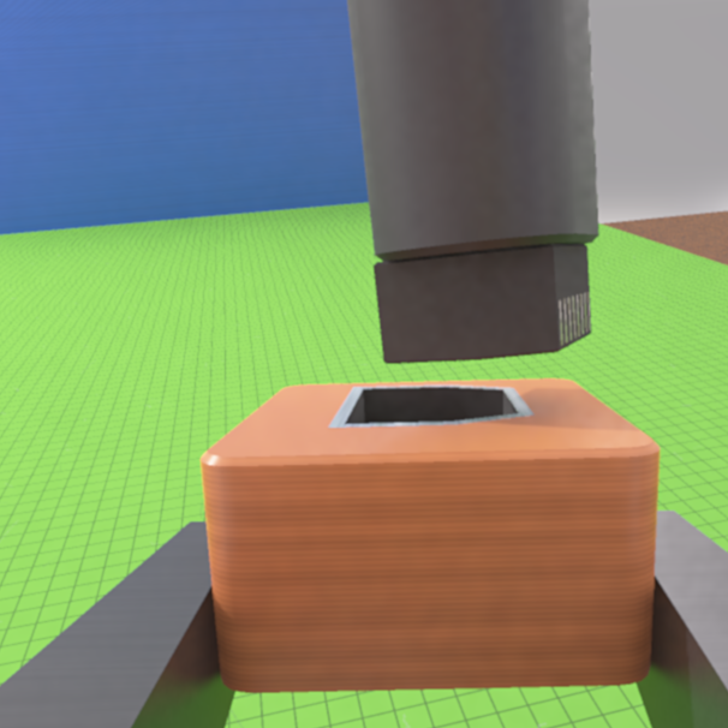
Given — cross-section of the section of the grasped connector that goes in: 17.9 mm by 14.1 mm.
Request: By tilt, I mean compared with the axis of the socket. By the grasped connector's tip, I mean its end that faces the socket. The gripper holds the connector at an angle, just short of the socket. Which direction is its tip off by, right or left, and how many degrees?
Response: Right, 4 degrees
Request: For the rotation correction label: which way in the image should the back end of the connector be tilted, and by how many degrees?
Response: Right, 4°
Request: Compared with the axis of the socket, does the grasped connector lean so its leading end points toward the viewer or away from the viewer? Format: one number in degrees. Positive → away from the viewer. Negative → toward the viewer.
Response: 0
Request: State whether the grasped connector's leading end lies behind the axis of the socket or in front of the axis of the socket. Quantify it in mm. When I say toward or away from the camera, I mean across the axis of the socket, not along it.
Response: In front, 1.8 mm
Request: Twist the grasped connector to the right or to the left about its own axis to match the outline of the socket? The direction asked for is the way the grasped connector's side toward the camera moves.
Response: Right
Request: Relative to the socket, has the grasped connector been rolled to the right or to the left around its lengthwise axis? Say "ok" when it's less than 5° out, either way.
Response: Left
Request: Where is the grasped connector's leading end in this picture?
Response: [498, 347]
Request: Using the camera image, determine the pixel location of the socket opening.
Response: [432, 402]
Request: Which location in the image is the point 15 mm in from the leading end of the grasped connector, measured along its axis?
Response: [485, 172]
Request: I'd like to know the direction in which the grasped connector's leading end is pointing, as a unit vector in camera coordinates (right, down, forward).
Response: [0.10, 0.97, 0.21]
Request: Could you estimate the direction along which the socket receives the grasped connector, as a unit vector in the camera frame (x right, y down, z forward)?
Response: [0.03, 0.98, 0.21]
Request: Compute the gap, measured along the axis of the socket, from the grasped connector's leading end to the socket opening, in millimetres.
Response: 5.3 mm
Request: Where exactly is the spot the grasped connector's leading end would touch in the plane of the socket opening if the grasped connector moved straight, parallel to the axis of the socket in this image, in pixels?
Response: [498, 405]
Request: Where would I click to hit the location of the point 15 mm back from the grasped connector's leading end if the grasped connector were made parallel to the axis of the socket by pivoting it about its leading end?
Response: [498, 171]
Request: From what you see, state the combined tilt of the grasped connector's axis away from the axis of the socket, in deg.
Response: 4°
